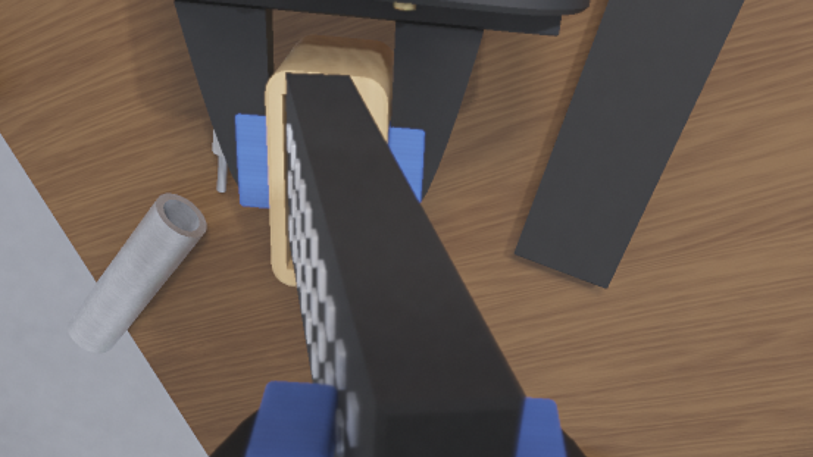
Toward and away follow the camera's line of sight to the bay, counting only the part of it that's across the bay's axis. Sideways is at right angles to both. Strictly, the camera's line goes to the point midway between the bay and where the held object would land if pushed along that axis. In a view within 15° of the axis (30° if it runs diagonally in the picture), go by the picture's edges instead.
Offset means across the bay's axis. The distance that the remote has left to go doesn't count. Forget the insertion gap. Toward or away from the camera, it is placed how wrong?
Too much toward the camera
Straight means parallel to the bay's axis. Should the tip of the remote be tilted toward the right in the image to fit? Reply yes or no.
yes
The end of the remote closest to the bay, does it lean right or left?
It leans left.
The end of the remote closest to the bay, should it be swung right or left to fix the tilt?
It should be swung right.
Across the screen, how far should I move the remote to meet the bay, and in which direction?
3 mm to the right
